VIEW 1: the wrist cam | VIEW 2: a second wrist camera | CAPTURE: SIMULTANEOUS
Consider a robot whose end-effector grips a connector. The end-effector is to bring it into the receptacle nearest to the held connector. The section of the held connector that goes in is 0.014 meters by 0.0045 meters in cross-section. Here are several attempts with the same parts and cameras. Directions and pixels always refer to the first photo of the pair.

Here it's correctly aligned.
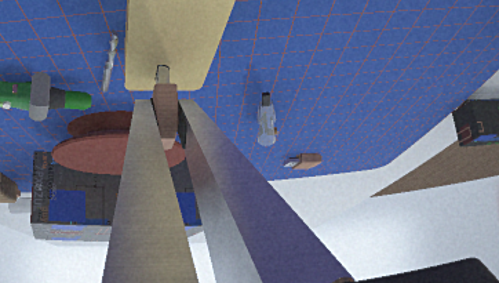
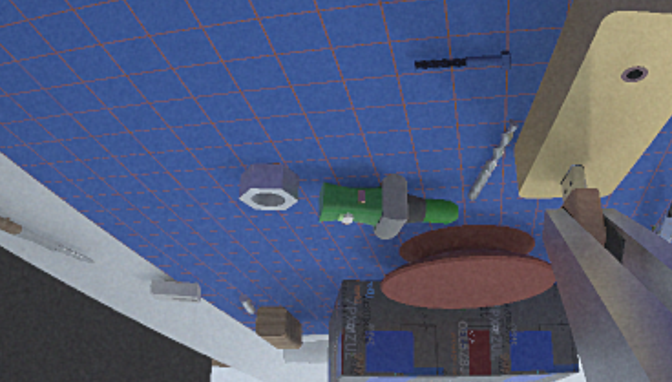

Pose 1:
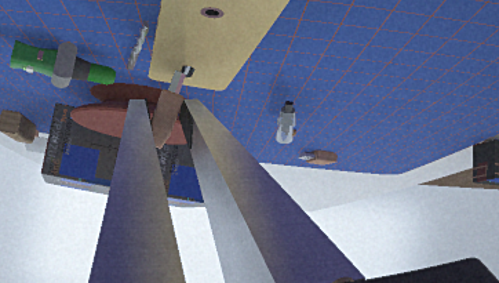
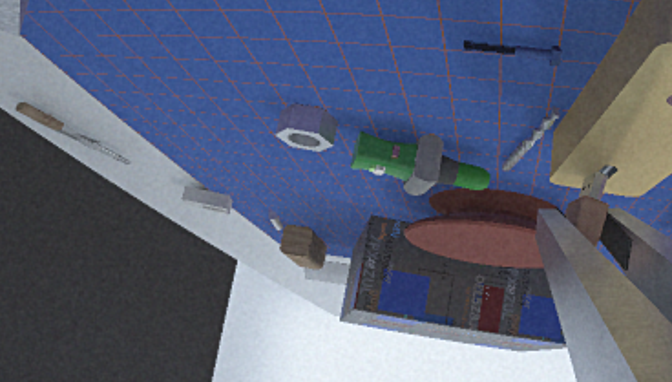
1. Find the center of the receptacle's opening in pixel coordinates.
[187, 72]
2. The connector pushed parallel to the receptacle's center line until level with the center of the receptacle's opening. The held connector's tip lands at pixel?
[180, 70]

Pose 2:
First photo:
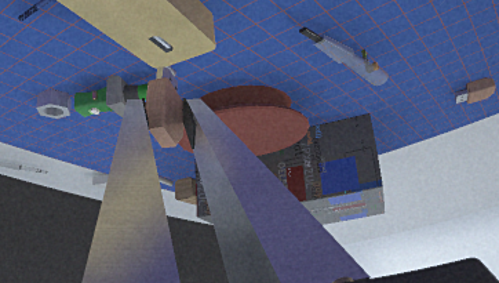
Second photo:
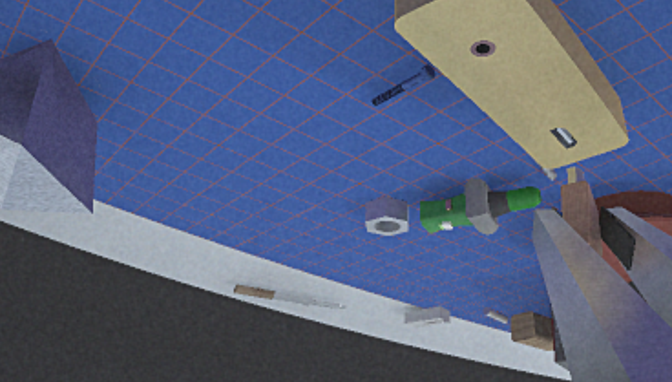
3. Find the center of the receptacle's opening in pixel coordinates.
[162, 44]
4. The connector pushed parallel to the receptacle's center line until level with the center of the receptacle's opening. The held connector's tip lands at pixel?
[167, 43]

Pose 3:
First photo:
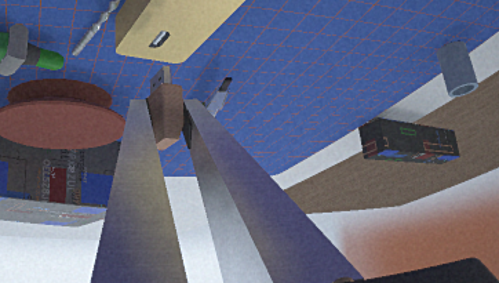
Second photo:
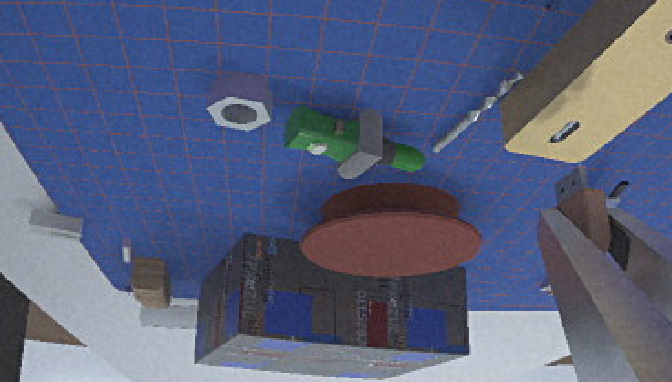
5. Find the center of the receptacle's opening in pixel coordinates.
[159, 39]
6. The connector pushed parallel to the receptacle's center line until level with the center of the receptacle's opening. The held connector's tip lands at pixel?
[159, 39]

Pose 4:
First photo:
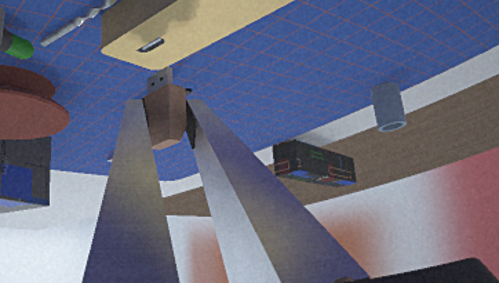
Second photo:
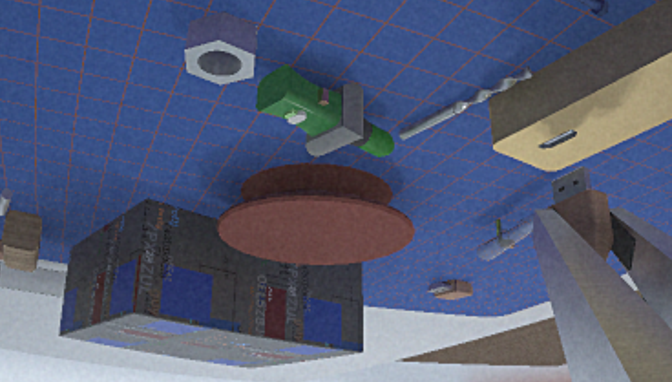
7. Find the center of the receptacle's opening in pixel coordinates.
[151, 45]
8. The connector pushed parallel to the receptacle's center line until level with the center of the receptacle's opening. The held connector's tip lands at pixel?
[159, 48]
